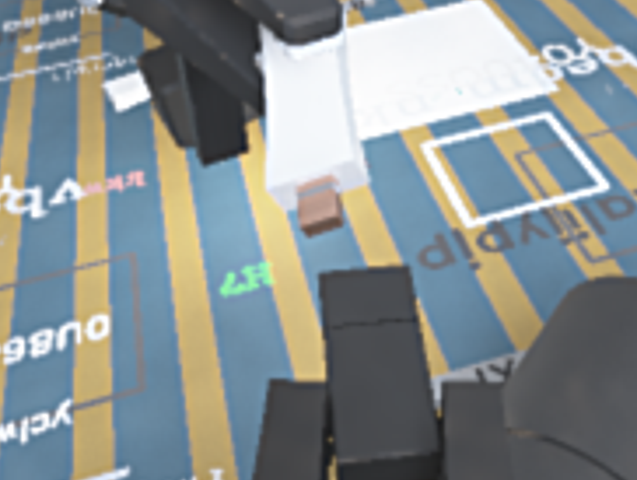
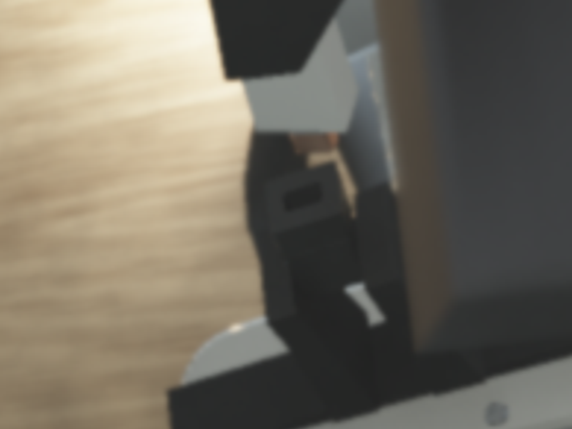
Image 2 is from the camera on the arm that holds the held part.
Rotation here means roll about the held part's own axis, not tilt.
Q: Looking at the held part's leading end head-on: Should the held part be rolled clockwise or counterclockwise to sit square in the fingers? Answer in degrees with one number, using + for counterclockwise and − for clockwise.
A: -22
